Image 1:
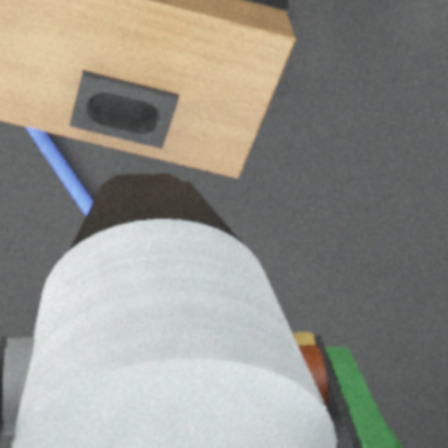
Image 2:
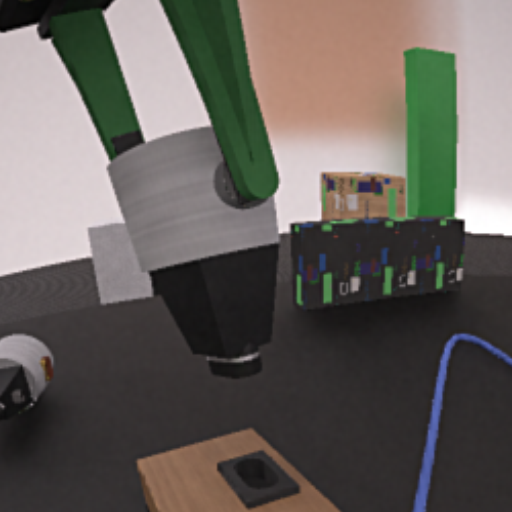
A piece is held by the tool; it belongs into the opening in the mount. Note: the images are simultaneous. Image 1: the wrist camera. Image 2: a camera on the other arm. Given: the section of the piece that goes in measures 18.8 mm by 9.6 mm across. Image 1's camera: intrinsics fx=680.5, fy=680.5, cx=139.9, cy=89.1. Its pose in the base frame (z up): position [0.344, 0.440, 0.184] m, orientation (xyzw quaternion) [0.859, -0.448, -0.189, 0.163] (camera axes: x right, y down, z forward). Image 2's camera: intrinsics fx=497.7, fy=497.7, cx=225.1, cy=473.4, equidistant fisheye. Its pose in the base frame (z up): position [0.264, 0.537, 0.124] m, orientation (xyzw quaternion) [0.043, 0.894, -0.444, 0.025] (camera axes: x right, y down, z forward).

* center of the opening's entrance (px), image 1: (123,113)
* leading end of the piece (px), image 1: (142,191)
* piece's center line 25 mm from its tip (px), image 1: (152,271)
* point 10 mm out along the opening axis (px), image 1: (120,135)
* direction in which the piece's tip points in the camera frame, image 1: [-0.07, -0.46, 0.89]
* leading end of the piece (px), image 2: (236,371)
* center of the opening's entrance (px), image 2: (255,472)
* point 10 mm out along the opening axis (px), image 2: (252,442)
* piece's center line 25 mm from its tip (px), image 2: (216,284)
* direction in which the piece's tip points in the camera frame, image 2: [0.22, 0.88, 0.42]
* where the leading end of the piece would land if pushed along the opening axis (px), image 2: (248,463)
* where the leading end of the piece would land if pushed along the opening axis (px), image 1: (148,120)
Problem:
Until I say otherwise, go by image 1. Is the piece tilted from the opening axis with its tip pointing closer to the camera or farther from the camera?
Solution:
farther
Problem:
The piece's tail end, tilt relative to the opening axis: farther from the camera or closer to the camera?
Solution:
closer
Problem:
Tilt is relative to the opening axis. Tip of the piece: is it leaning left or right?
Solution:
Left.
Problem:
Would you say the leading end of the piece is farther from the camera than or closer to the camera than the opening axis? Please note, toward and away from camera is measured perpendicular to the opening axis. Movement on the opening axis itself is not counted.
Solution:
farther
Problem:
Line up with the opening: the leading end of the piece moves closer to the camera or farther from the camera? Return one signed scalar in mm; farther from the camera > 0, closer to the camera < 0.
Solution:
-1.3
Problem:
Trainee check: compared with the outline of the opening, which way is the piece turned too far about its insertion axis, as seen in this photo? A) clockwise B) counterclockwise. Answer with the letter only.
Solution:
B
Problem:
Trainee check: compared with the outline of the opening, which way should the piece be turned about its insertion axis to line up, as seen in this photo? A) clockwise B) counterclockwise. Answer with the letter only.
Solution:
A
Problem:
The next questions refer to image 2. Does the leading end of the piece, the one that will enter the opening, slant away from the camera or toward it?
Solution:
toward
